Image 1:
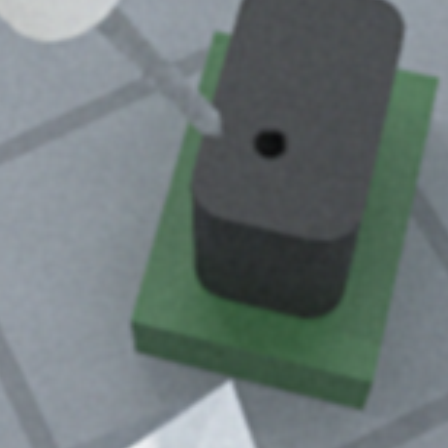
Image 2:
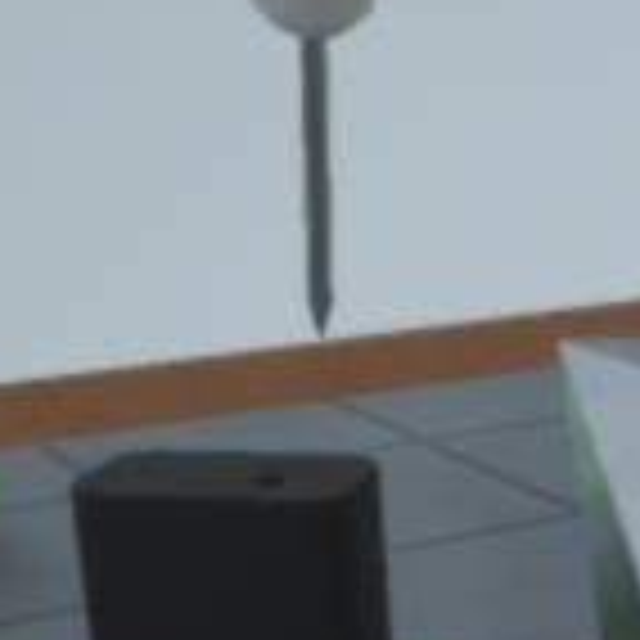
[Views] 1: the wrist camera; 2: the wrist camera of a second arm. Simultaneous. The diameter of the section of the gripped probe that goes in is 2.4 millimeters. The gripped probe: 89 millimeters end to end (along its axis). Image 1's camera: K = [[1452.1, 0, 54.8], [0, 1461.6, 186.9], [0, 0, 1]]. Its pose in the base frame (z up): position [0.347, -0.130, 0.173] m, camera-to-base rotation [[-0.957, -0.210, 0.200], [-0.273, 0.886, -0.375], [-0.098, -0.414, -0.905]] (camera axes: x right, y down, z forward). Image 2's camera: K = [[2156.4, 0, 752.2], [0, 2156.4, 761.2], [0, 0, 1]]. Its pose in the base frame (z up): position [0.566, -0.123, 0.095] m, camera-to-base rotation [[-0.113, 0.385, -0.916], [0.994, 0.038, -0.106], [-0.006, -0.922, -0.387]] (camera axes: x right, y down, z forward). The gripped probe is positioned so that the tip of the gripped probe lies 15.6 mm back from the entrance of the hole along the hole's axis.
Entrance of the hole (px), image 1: [270, 143]
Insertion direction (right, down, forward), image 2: [0.01, 0.92, 0.39]
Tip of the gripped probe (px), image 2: [320, 337]

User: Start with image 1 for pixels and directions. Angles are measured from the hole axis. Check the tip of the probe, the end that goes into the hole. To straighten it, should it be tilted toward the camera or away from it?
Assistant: Toward the camera

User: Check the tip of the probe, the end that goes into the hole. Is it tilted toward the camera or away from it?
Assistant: Away from it
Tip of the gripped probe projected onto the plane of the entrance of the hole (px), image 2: [333, 491]
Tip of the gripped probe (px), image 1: [221, 134]
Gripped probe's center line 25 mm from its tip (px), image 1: [113, 24]
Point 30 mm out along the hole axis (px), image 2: [241, 181]
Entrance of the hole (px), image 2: [270, 479]
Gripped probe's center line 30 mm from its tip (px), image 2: [313, 45]
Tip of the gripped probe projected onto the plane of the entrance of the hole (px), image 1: [220, 202]

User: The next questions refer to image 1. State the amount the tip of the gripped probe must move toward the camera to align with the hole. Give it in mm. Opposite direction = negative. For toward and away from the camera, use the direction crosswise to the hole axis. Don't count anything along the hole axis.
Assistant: -7.1

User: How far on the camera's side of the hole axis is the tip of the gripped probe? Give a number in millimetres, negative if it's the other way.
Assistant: +7.1

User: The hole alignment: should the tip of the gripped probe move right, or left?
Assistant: Right

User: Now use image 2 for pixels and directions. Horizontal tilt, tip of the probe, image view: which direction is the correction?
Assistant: Right
